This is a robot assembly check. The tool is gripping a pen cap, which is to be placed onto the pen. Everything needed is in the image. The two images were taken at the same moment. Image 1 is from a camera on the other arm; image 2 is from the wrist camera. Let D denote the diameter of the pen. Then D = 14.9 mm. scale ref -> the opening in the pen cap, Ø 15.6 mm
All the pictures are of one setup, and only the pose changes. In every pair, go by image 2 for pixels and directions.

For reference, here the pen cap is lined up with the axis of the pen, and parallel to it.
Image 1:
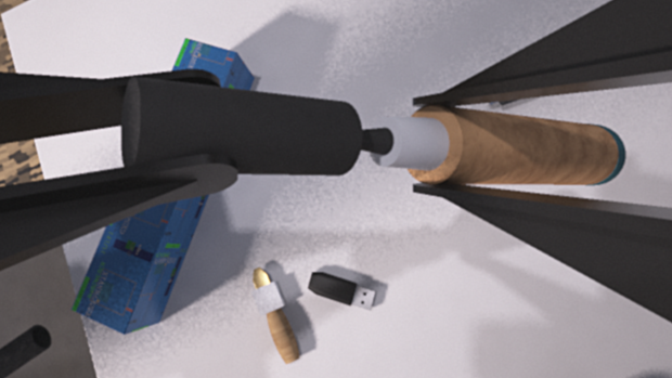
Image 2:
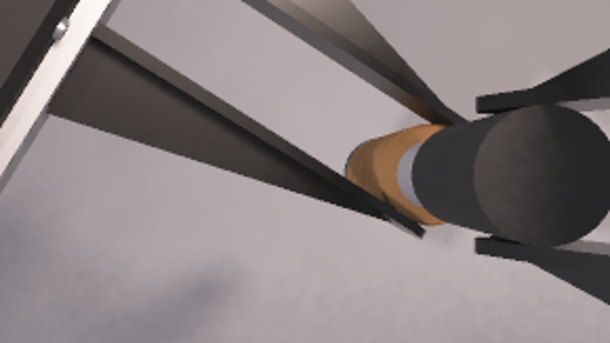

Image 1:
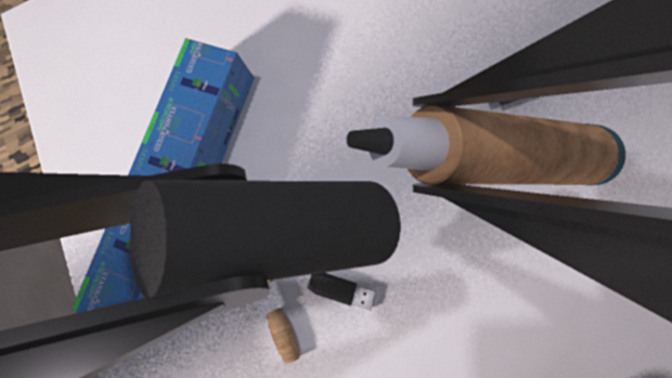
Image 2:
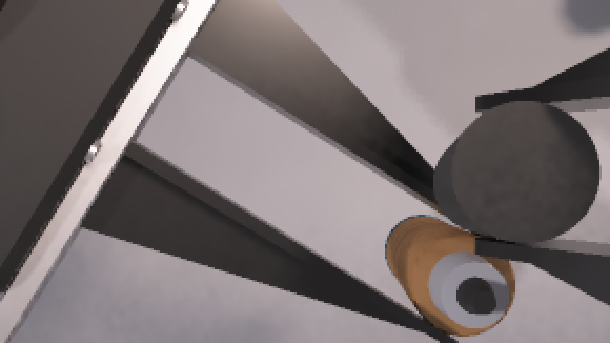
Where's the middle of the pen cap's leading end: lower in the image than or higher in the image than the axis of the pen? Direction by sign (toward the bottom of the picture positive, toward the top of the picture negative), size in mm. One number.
-23

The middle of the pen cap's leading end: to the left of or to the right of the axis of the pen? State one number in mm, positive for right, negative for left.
-1

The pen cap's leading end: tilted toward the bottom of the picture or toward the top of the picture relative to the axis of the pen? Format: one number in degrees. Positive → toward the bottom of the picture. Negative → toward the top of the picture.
2

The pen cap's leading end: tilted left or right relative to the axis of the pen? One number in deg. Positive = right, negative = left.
4

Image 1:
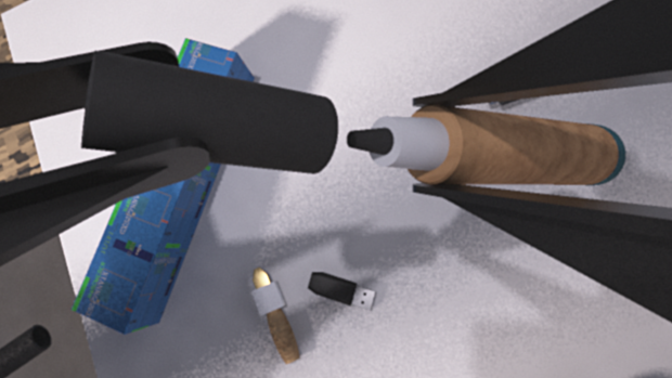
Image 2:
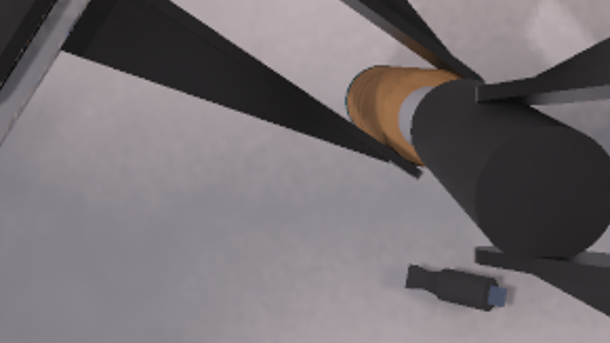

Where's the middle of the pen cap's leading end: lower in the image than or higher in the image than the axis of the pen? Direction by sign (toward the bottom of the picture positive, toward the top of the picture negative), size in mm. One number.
-1

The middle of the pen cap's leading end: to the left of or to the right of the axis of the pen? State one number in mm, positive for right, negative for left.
-2

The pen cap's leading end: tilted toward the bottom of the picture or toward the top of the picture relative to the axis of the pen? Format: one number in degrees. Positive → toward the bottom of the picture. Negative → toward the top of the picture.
-6

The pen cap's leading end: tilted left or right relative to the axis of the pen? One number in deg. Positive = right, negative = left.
0

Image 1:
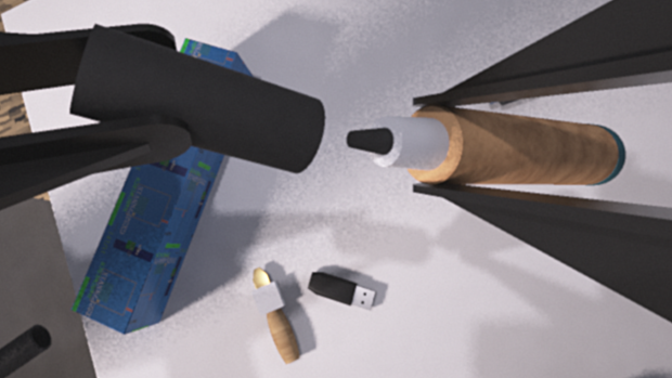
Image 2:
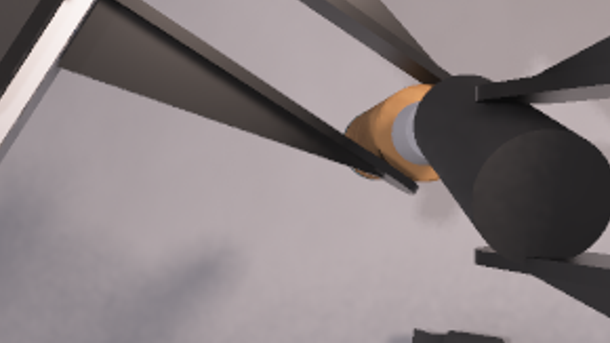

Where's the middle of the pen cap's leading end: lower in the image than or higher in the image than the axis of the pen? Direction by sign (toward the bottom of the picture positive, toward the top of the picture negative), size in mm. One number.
0

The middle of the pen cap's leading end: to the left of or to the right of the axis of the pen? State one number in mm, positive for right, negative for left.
0

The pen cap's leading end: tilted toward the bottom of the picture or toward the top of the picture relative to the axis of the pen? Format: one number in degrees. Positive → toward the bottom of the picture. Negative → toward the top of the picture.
-14

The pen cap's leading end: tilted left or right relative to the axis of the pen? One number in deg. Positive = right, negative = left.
0

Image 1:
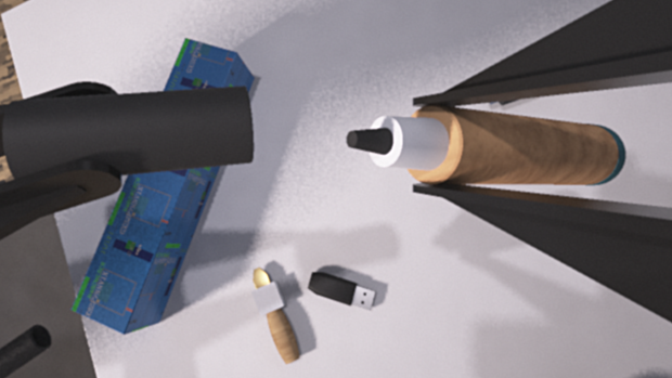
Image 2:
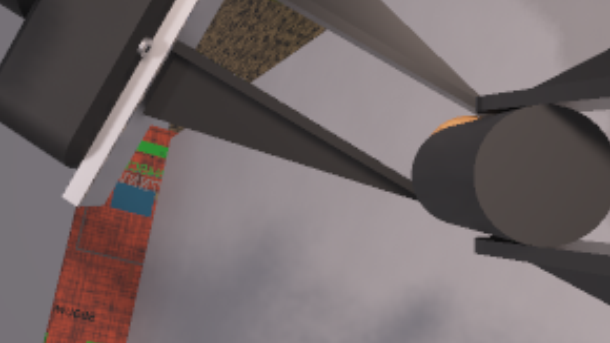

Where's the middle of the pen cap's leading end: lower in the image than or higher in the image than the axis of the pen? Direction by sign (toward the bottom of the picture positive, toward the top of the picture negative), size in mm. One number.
6

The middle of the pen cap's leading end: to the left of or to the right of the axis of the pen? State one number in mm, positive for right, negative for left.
6

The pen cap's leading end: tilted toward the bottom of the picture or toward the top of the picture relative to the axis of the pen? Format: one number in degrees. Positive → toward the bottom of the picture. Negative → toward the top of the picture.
-4

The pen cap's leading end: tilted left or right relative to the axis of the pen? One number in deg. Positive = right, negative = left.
-20
